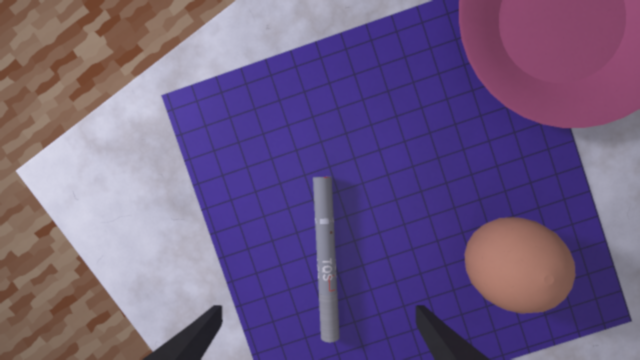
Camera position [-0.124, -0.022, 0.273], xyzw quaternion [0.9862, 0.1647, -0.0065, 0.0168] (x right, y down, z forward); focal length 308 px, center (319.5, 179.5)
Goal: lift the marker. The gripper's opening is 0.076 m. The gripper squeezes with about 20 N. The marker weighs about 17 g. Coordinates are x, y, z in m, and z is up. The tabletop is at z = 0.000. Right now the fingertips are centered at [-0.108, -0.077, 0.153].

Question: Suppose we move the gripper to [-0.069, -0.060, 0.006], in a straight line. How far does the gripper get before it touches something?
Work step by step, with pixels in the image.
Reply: Path of the gripper's tip: [318, 313] to [371, 232]
Height above the table: 0.153 m to 0.006 m
After 0.144 m, a finger hits the marker at [324, 231].
Answer: About 0.144 m

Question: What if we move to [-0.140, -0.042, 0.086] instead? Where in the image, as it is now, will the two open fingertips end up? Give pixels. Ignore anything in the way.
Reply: [228, 192] and [352, 192]

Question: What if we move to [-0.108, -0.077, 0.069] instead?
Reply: [264, 255] and [378, 255]

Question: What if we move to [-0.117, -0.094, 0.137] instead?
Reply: [204, 326] and [373, 326]

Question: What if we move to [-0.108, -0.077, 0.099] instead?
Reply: [254, 269] and [387, 269]
